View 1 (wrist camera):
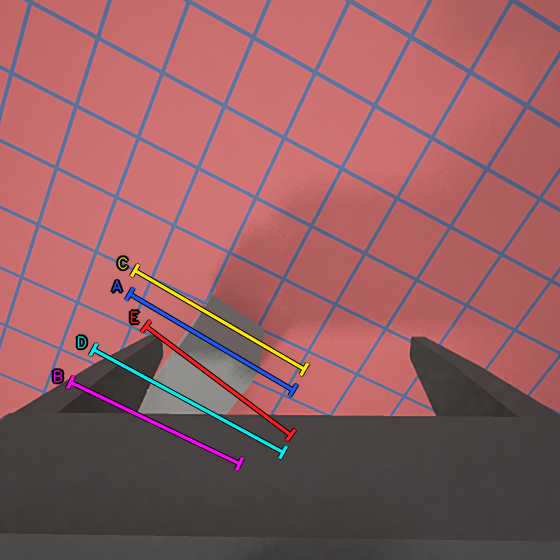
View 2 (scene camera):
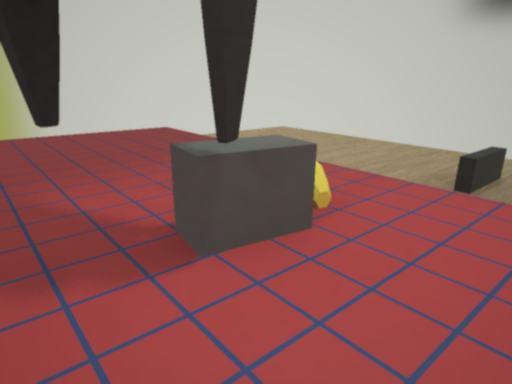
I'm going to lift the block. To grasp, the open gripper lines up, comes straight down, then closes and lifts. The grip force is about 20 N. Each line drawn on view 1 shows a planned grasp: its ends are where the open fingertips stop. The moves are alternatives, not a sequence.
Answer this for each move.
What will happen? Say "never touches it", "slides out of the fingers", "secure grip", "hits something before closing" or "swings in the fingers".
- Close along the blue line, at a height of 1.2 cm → secure grip
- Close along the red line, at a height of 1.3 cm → secure grip
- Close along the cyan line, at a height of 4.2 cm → secure grip
